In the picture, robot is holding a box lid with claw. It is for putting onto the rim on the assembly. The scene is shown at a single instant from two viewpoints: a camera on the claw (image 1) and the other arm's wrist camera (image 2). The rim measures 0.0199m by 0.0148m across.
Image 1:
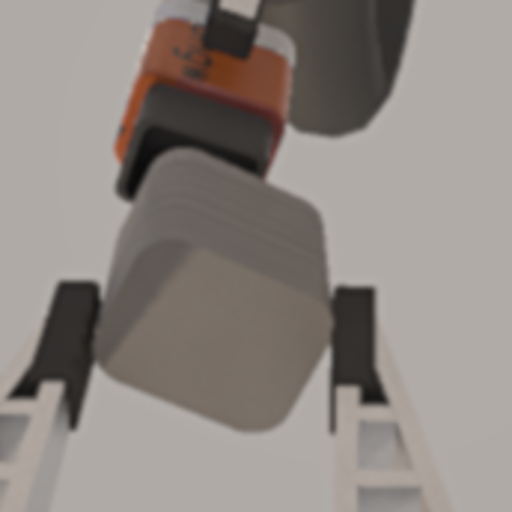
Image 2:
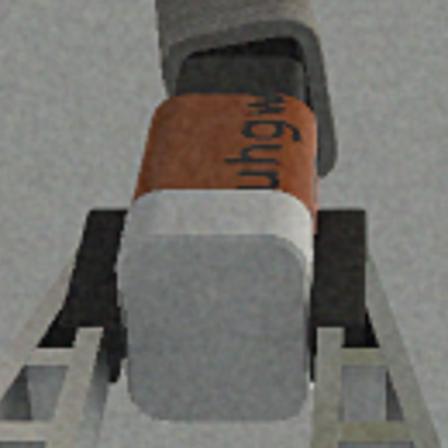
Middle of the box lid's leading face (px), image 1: (220, 236)
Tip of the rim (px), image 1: (191, 177)
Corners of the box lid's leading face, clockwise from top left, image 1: (166, 135), (336, 213), (270, 331), (104, 260)
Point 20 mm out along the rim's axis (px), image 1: (175, 254)
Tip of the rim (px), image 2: (244, 129)
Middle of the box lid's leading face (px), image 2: (252, 112)
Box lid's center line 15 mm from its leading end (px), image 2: (242, 56)
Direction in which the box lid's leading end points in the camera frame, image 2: [0.16, 0.48, -0.86]
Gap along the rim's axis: 12.7 mm
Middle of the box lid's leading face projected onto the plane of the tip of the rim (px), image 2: (244, 168)
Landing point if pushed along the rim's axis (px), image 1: (228, 189)

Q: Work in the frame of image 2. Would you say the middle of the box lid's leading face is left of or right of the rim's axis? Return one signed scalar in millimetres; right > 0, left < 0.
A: 0.7

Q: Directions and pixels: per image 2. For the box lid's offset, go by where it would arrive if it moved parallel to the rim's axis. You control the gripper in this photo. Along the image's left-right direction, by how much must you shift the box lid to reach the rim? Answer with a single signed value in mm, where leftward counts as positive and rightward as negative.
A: +0.7 mm

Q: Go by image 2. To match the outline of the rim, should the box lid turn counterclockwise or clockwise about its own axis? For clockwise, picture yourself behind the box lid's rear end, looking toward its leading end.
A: Counterclockwise

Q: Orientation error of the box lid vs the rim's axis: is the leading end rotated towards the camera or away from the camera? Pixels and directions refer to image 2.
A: Towards

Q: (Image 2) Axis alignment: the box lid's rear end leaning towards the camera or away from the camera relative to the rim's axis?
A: Away

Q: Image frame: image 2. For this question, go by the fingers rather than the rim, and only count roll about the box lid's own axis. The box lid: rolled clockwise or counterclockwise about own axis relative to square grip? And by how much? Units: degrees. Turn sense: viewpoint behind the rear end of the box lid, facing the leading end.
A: 27° clockwise

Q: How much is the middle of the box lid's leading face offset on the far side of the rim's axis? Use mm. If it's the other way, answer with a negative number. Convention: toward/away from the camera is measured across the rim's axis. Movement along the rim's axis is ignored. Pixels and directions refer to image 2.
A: 5.5

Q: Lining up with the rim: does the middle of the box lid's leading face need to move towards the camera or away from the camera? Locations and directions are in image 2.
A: Towards

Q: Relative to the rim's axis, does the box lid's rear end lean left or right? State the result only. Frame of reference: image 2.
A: Left

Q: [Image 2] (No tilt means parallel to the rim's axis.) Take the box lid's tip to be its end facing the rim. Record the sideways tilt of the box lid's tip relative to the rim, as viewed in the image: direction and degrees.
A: Right, 9°
